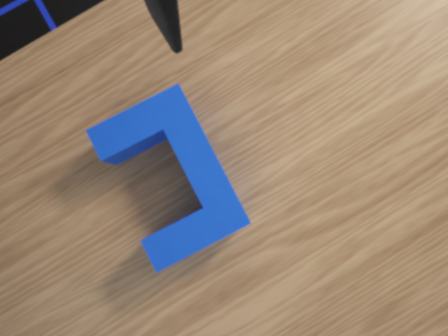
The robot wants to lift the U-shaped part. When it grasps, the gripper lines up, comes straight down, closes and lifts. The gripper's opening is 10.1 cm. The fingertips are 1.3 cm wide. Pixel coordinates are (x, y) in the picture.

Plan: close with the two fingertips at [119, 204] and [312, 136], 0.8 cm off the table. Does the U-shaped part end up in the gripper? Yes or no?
Yes
